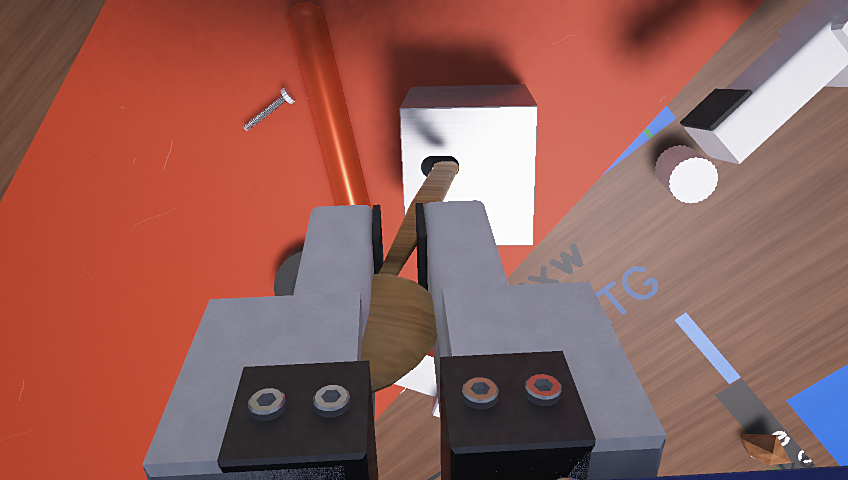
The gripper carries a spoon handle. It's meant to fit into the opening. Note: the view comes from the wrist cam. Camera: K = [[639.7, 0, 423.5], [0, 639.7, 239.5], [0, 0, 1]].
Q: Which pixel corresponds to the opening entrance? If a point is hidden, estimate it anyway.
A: (440, 167)

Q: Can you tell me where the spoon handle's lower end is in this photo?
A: (448, 163)

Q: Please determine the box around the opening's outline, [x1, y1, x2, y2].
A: [420, 155, 459, 178]

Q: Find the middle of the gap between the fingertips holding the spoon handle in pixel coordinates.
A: (399, 241)

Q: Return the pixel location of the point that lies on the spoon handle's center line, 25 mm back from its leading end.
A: (436, 185)

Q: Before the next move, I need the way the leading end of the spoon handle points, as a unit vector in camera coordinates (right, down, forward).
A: [0.17, -0.36, 0.92]

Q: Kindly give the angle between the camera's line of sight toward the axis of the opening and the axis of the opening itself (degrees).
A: 15

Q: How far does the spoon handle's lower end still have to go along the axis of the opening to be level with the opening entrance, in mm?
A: 10.3 mm

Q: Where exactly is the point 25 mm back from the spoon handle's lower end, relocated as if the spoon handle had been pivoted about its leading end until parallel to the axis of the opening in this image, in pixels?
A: (445, 185)

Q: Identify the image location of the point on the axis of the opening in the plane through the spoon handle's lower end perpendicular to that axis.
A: (439, 175)

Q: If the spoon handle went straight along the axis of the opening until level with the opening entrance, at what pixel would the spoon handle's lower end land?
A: (448, 156)

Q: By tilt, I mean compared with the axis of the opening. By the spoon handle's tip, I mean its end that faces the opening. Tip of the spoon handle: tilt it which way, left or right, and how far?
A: 6° to the left

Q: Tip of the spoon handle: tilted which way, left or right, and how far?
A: 6° to the right

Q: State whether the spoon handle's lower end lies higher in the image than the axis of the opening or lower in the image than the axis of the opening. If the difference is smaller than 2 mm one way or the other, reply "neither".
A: higher

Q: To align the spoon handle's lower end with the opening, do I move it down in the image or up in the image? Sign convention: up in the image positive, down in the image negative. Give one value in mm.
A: -3.9

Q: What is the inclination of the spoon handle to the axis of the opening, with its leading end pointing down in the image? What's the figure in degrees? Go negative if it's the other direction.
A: 0

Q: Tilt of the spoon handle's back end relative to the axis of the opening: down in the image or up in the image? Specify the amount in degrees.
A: 0°

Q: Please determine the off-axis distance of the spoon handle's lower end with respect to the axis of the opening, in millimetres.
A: 4.9

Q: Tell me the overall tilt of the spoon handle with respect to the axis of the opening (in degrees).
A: 6
